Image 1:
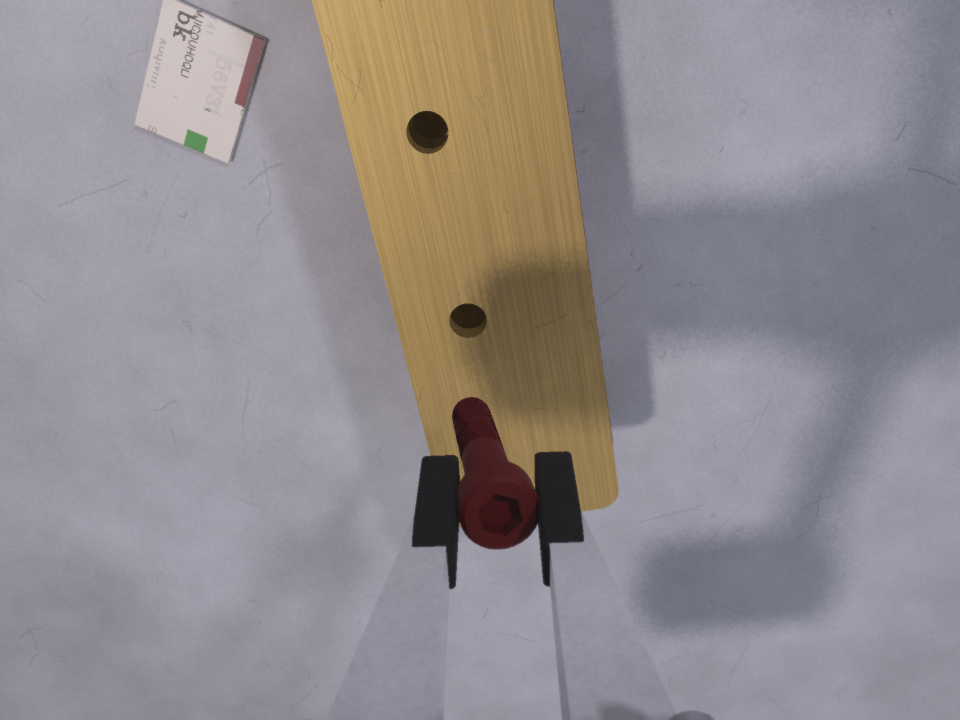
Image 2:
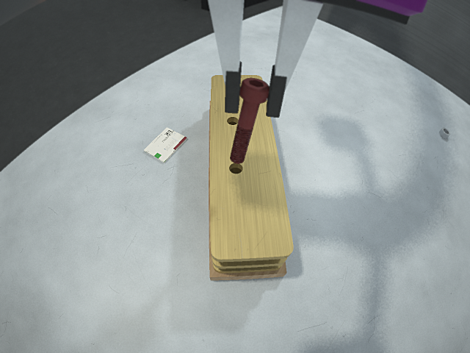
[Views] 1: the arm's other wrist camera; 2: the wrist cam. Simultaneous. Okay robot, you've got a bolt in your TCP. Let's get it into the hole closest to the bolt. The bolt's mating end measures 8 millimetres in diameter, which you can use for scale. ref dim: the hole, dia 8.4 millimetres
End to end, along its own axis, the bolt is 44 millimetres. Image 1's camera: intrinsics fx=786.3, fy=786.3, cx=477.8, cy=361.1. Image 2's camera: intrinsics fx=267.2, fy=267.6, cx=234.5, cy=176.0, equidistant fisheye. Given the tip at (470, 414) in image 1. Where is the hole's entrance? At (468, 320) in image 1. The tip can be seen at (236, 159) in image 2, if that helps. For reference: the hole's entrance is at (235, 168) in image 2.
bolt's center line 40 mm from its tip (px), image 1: (496, 502)
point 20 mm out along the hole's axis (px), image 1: (465, 361)
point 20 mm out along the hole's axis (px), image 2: (237, 147)
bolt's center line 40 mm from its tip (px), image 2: (254, 92)
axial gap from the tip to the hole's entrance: 23.0 mm
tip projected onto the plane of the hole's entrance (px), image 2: (235, 182)
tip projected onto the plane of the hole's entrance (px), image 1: (472, 363)

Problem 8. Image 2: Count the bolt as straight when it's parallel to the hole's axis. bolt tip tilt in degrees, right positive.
-8

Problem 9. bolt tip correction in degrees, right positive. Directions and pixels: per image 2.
8

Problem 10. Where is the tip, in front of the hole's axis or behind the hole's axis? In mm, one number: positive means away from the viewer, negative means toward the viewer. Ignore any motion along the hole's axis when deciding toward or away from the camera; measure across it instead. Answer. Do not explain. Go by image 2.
-10.7

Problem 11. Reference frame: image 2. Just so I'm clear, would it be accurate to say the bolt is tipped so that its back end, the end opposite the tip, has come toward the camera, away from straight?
No

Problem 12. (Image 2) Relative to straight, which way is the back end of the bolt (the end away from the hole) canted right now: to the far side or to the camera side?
Far side

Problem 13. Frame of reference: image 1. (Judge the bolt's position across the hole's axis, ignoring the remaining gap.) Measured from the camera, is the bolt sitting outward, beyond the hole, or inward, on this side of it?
Outward

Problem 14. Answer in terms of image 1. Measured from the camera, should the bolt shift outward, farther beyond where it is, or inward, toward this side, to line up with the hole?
Inward
